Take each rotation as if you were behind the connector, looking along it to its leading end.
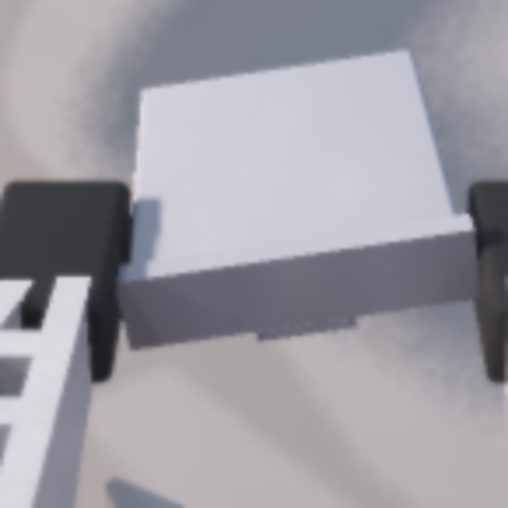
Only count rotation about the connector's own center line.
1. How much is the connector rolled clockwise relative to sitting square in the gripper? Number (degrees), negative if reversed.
-7.8
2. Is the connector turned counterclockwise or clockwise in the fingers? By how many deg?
7.8 deg counterclockwise
